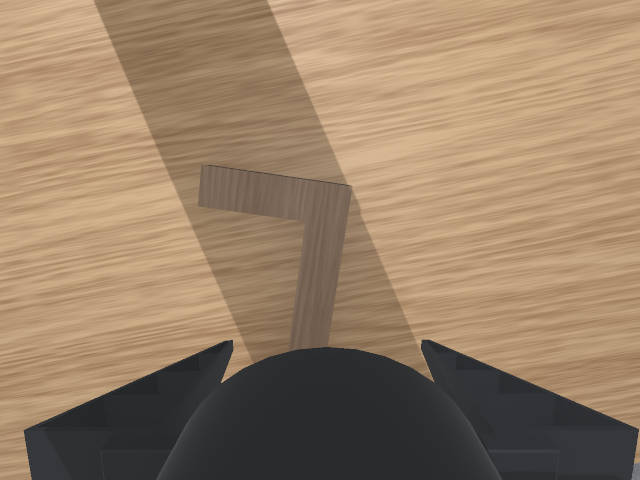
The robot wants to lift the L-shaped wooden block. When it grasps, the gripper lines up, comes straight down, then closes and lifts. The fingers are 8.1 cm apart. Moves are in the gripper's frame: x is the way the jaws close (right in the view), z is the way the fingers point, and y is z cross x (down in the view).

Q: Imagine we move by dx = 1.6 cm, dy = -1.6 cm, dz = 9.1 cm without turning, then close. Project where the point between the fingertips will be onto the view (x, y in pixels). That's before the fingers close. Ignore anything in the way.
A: (351, 260)

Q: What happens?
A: It's held firmly, and lifts cleanly.
